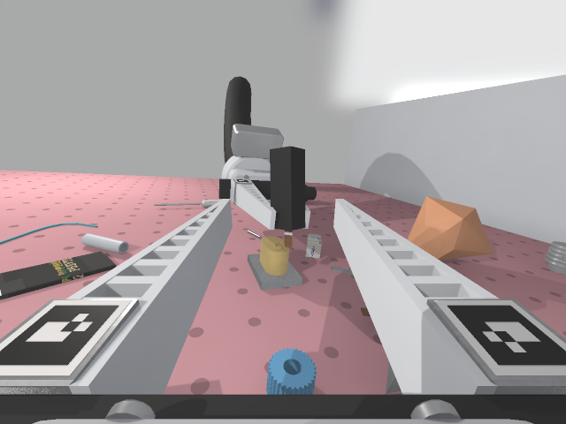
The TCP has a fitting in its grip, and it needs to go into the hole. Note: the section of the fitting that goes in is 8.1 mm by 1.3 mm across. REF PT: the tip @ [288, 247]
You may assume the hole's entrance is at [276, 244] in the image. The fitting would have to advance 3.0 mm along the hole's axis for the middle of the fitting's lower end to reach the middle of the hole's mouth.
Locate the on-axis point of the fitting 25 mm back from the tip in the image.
[288, 217]
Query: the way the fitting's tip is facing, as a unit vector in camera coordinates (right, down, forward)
[0.02, 1.00, 0.08]
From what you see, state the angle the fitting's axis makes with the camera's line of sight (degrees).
77
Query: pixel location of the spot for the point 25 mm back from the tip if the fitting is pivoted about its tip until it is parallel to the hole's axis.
[291, 218]
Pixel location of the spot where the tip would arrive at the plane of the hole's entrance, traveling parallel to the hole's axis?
[288, 250]
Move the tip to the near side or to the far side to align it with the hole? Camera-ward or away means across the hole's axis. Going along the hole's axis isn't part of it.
far side
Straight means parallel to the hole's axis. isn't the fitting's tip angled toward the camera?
yes
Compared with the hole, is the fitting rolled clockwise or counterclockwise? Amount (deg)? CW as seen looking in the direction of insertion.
Hard to tell from this view: somewhere between 1 deg clockwise and 47 deg counterclockwise. I'd look again from closer, or from another side.
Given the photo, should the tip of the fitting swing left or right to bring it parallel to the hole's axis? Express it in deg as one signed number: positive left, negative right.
7
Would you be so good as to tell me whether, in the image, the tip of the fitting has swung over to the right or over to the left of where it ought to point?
It has swung 7° over to the right.
